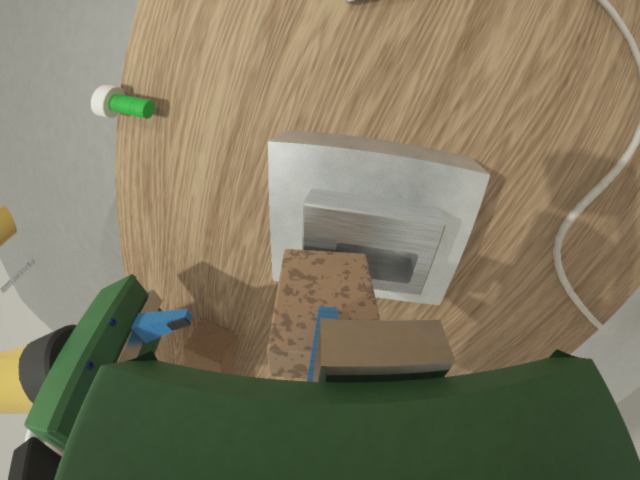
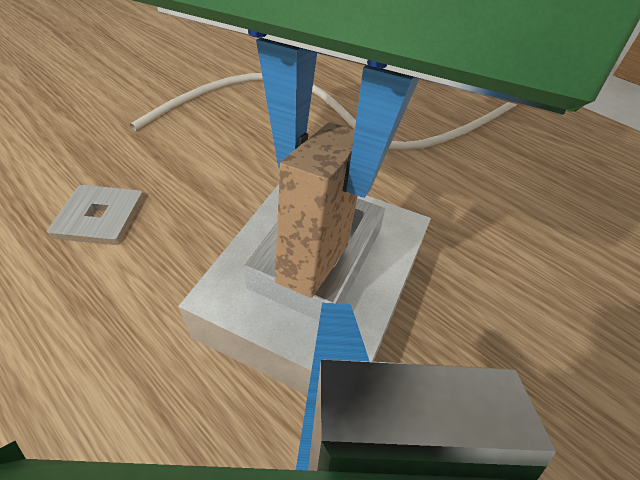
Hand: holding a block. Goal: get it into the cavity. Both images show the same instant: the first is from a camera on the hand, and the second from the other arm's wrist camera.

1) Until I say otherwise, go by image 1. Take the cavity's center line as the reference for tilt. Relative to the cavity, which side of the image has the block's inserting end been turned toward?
Left
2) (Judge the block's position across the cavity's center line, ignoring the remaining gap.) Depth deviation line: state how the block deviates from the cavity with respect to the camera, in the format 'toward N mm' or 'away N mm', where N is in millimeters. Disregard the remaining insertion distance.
away 1.0 mm
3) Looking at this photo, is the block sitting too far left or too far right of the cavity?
It's sitting too far left.
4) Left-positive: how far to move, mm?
-24.2 mm
